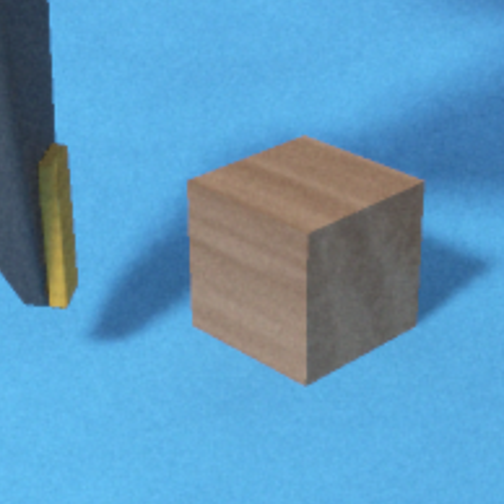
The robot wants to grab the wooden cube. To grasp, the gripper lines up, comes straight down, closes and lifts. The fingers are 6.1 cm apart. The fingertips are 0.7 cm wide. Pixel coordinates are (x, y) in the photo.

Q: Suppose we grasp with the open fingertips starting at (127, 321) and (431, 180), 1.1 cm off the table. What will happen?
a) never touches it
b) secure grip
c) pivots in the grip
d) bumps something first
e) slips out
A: b
